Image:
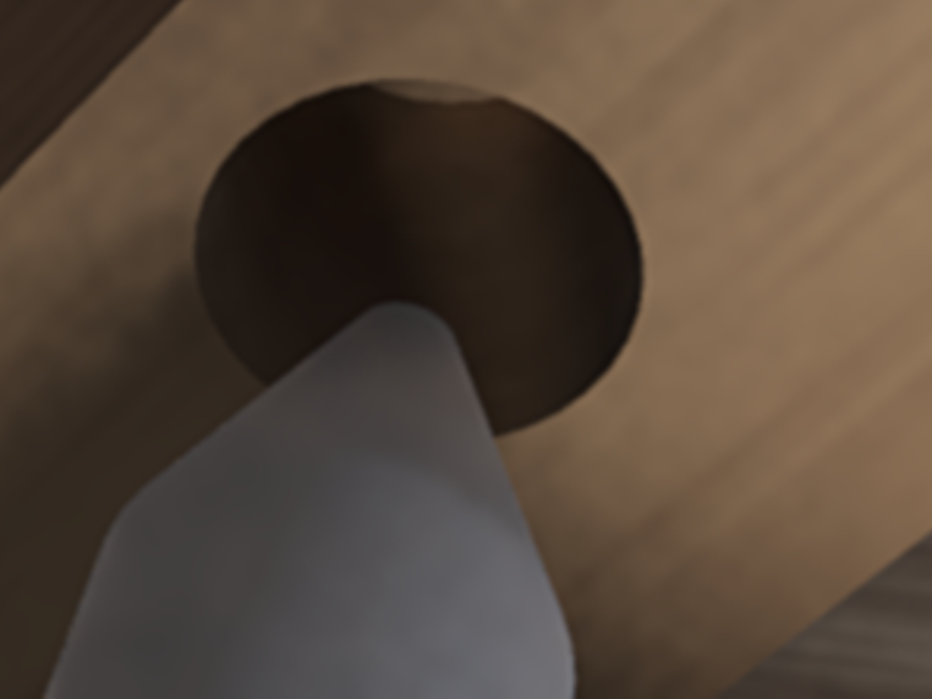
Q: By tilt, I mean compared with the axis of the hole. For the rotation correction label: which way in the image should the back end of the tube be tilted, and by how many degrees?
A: Right, 6°

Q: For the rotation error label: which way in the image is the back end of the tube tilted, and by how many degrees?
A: Left, 6°

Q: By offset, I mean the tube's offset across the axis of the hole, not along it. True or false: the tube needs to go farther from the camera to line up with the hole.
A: False

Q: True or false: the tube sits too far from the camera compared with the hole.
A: True

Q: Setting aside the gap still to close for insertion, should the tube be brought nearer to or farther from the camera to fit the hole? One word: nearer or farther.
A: nearer
